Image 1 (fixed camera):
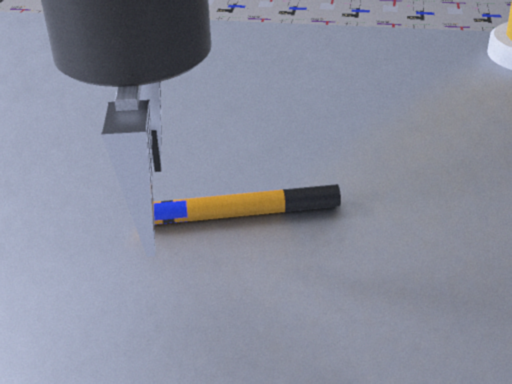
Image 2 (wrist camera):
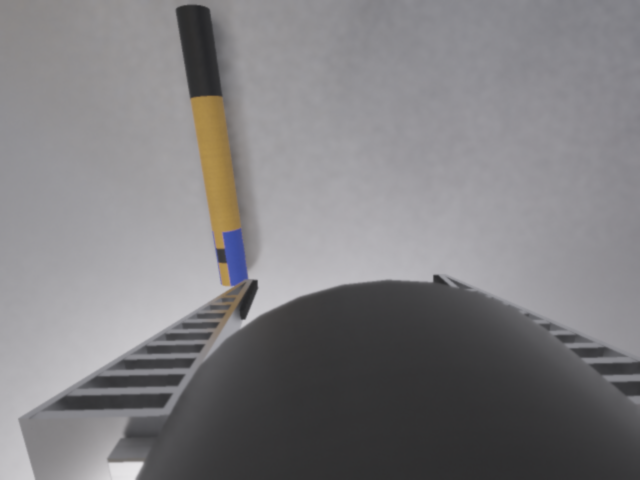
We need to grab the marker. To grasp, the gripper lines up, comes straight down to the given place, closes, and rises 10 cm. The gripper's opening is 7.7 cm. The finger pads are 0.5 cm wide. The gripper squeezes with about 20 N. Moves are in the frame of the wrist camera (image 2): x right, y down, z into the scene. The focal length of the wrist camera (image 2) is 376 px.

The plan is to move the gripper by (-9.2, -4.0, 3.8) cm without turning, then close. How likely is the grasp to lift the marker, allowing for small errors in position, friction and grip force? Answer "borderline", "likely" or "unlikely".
borderline

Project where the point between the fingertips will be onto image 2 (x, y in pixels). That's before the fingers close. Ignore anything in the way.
(171, 200)

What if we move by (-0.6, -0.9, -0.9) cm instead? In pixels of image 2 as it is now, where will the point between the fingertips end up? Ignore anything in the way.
(331, 261)

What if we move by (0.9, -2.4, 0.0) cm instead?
(366, 227)
